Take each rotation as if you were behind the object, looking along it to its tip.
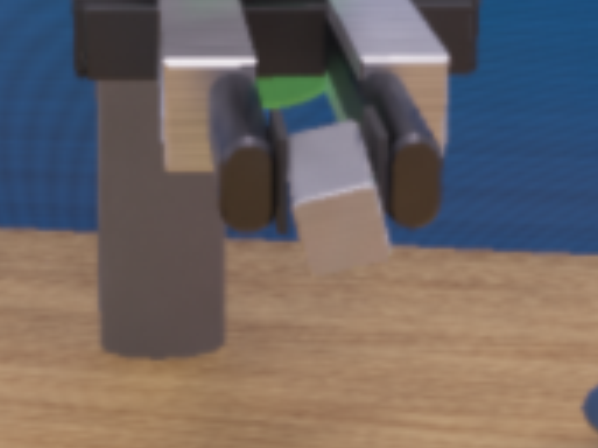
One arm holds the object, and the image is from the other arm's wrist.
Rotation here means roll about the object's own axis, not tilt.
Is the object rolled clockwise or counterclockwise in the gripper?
clockwise
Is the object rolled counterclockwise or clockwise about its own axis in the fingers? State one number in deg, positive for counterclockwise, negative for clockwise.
-14
